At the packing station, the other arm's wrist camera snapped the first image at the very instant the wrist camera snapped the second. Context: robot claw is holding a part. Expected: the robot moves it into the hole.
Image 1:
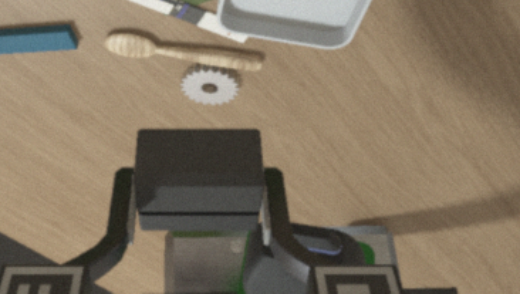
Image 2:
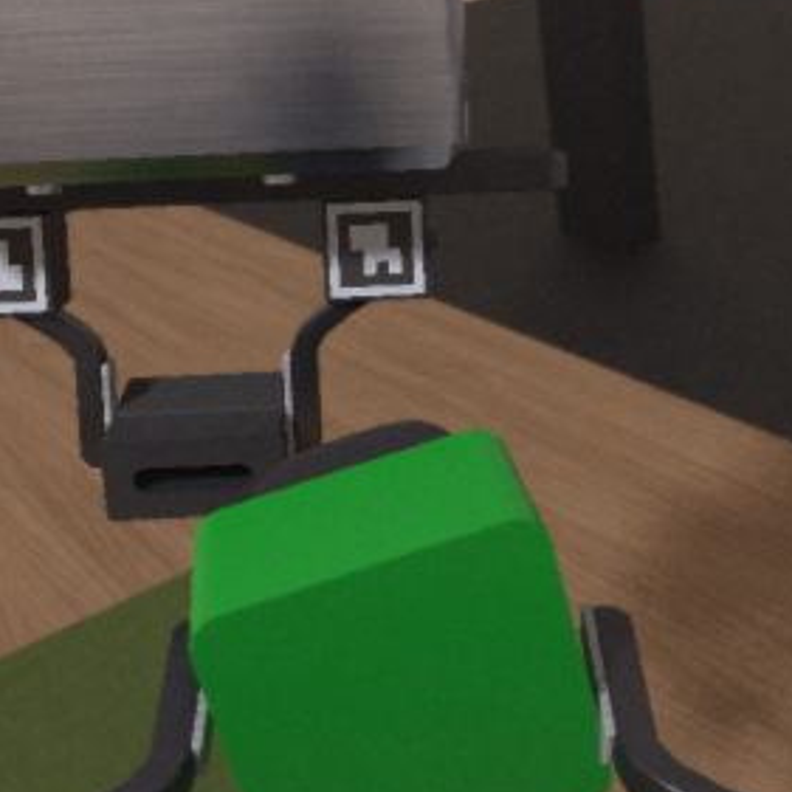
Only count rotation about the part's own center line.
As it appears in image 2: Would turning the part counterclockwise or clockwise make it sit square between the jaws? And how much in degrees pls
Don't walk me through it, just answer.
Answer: clockwise, 14°
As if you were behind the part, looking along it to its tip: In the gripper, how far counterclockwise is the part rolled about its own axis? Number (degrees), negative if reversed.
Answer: 14
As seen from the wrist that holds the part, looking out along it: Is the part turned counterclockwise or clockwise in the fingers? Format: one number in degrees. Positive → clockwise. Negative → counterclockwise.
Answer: -14
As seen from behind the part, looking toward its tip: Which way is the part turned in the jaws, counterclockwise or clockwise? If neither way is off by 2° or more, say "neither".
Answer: counterclockwise
